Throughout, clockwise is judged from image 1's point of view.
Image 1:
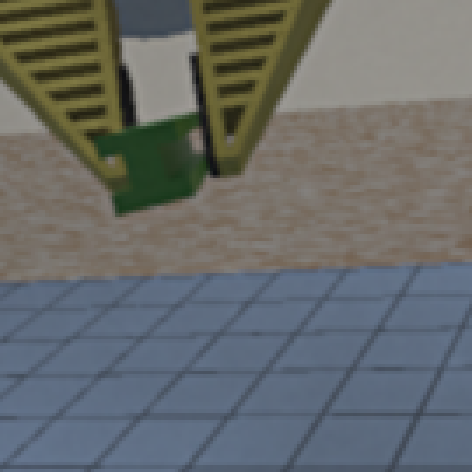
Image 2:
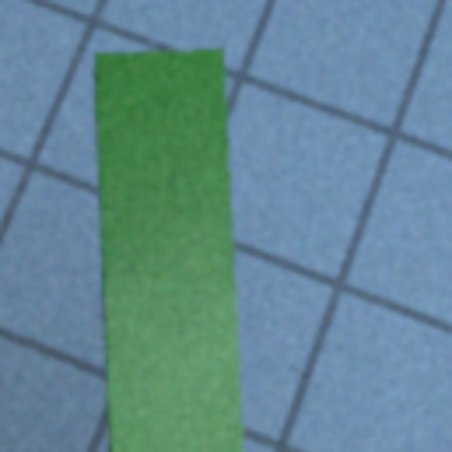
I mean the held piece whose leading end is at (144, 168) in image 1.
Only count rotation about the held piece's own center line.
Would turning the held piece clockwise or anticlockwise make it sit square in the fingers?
clockwise
